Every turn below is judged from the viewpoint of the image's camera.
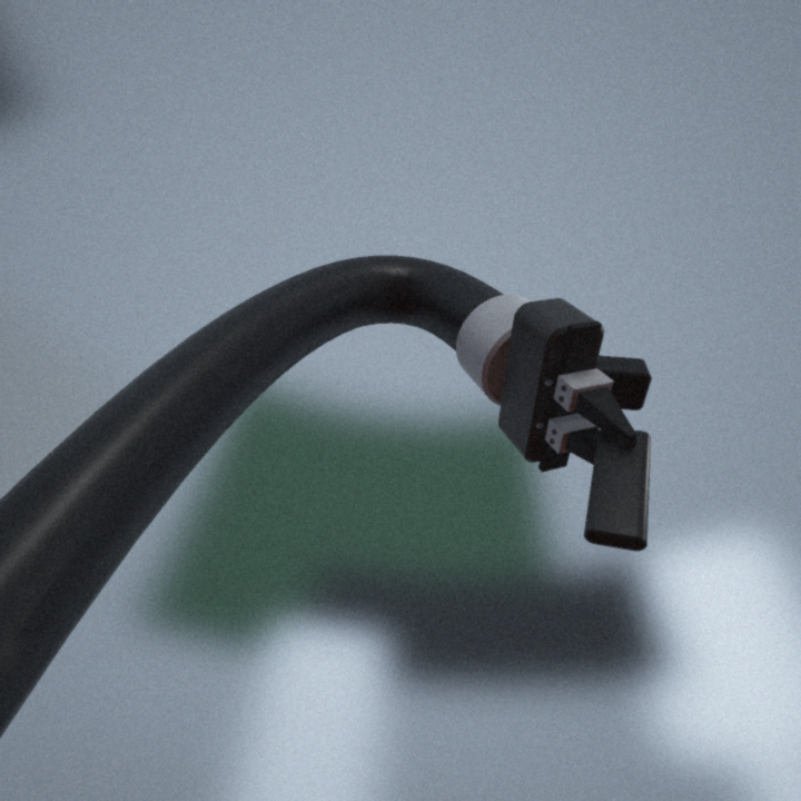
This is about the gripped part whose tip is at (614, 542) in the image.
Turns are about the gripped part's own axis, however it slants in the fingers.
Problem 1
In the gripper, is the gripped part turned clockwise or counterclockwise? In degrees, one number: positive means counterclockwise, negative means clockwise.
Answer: 10.3
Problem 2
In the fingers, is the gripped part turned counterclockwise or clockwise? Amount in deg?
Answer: counterclockwise, 10.3°
